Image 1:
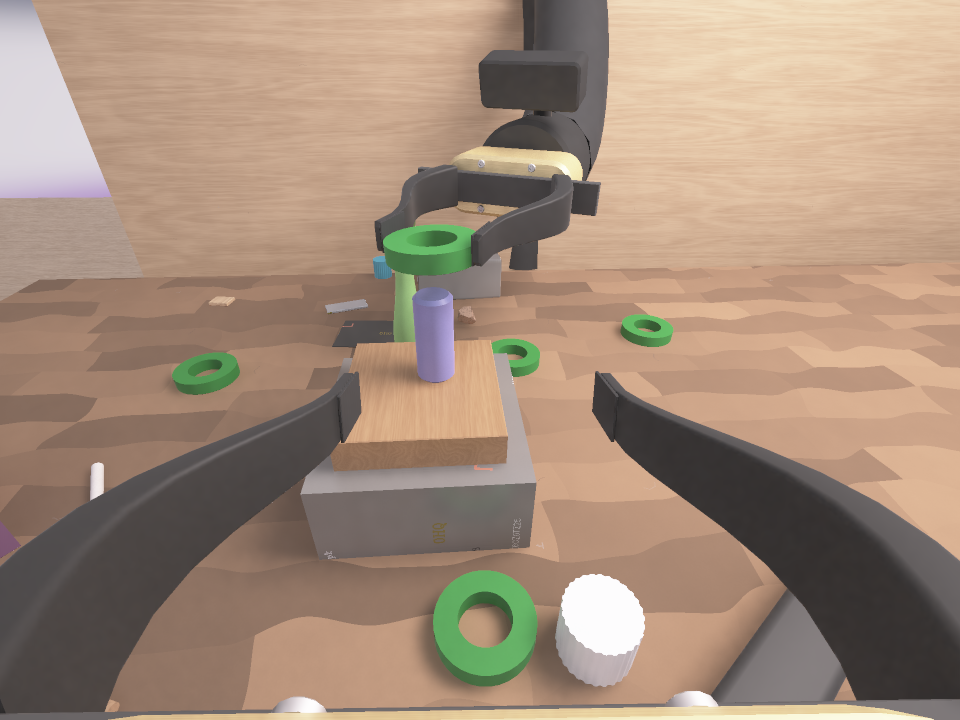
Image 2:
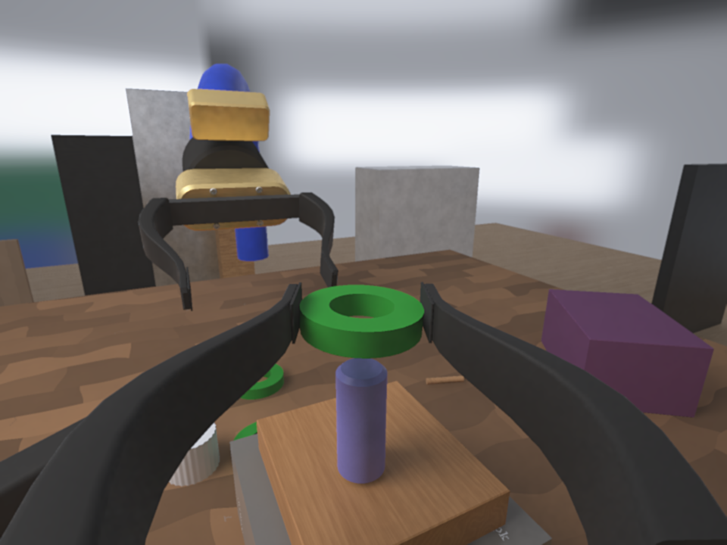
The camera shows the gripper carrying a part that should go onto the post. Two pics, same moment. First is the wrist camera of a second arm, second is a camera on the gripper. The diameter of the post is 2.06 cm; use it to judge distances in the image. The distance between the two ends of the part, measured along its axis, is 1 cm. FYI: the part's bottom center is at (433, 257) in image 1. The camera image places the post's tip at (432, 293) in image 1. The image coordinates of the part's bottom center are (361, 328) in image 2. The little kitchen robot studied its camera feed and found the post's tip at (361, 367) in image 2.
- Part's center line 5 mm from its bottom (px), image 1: (432, 247)
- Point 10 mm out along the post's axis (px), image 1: (431, 275)
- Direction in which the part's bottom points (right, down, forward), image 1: [0.02, 0.85, 0.53]
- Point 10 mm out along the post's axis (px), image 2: (361, 345)
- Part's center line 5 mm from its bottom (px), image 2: (361, 316)
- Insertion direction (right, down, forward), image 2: [0.00, 0.96, 0.30]
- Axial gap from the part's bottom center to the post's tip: 18 mm
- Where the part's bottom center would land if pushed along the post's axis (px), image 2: (360, 370)
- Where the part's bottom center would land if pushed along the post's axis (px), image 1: (434, 292)
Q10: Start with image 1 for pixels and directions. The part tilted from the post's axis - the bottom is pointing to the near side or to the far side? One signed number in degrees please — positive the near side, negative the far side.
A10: 1
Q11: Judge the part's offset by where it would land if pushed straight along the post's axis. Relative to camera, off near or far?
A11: Far
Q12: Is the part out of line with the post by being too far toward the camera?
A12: No
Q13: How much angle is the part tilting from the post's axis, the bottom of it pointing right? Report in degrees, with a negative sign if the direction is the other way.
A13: 2
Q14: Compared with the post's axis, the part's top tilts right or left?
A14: Left
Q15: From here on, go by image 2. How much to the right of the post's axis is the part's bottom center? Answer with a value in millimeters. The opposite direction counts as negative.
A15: 0
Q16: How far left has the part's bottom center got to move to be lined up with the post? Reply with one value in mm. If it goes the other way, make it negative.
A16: 0
